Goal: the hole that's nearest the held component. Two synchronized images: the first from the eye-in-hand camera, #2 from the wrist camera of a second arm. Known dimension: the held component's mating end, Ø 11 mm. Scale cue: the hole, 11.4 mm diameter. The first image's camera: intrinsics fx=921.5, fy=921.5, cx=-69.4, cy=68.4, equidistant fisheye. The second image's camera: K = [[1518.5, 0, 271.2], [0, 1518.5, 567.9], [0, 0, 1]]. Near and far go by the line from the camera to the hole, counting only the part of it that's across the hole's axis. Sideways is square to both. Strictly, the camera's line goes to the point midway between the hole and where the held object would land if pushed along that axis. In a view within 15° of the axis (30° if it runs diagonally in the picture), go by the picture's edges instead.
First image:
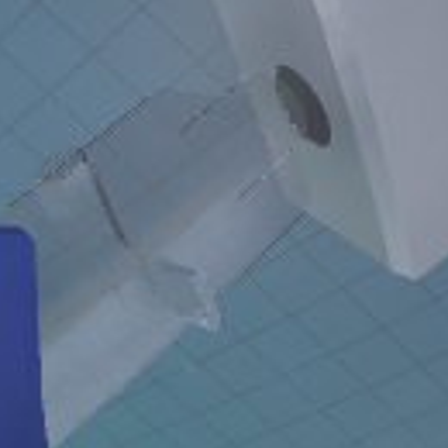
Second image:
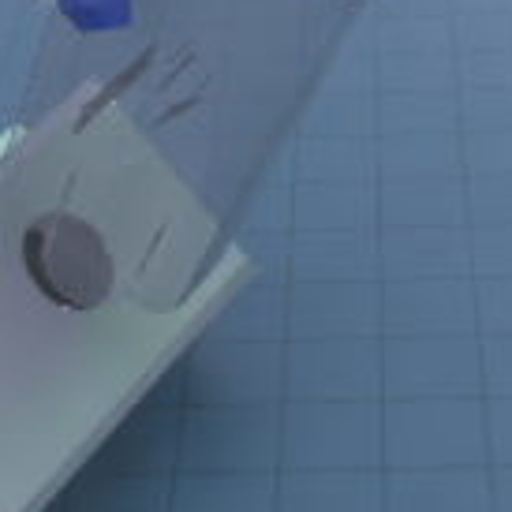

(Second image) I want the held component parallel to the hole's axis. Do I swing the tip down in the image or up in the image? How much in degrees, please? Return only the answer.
18° up
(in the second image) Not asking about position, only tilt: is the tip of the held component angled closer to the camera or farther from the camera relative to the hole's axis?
farther
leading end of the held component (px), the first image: (273, 107)
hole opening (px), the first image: (301, 107)
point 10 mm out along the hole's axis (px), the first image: (238, 147)
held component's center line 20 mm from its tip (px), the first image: (169, 201)
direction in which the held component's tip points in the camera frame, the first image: [0.78, -0.52, 0.36]
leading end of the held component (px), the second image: (89, 268)
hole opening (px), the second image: (69, 261)
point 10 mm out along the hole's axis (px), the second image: (116, 223)
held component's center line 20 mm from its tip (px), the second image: (142, 149)
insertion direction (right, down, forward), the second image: [-0.60, 0.24, 0.76]
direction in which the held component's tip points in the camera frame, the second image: [-0.36, 0.43, 0.82]
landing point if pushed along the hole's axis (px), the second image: (76, 278)
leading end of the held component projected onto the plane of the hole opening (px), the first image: (291, 96)
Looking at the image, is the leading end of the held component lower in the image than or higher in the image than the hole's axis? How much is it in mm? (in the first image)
1.8 mm higher
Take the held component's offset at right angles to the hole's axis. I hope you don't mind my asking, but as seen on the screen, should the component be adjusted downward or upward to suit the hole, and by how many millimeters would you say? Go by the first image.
Downward, 1.8 mm
